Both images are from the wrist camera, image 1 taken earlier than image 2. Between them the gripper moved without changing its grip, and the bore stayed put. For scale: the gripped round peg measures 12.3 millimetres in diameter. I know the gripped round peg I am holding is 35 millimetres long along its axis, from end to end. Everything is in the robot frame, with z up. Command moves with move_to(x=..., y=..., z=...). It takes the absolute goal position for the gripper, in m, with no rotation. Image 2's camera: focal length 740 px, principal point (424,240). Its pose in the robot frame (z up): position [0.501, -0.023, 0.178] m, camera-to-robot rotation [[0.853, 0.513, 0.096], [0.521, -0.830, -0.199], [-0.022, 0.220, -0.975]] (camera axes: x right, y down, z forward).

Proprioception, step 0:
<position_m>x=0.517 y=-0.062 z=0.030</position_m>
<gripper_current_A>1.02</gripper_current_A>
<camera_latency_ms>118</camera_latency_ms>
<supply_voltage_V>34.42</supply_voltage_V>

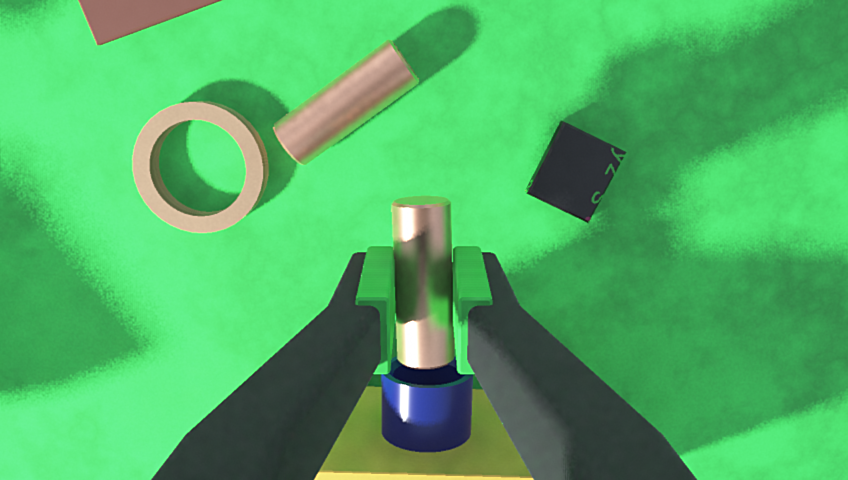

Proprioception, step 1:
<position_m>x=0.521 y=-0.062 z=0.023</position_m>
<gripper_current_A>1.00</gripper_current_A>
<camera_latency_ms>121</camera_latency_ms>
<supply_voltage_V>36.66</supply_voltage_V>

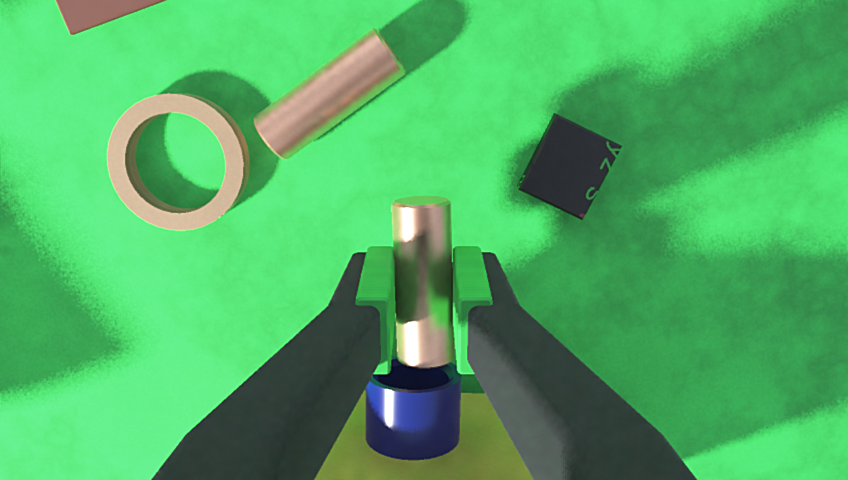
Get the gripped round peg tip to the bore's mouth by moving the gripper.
move_to(x=0.520, y=-0.065, z=0.025)
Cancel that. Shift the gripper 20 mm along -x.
move_to(x=0.501, y=-0.062, z=0.023)
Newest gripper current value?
1.00 A
